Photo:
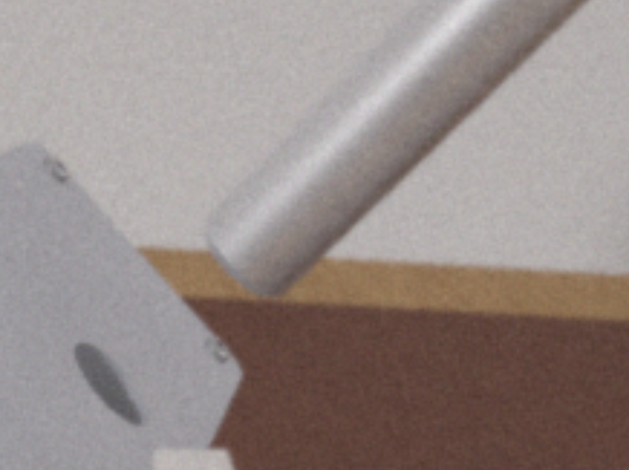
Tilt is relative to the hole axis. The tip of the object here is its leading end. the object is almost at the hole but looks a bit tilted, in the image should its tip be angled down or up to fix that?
its tip should be angled up.

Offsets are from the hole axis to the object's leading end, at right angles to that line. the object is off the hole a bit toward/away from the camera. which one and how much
toward, 3 mm

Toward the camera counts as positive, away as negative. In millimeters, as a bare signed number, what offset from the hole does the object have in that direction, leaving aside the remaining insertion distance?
3

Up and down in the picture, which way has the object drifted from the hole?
Up

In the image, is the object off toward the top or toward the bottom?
Top

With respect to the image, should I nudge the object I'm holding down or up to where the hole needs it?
down

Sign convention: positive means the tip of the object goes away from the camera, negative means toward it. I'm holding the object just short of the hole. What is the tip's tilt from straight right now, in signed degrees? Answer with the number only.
3

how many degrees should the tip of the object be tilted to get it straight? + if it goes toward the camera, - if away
+3°

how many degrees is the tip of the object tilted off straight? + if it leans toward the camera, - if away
-3°
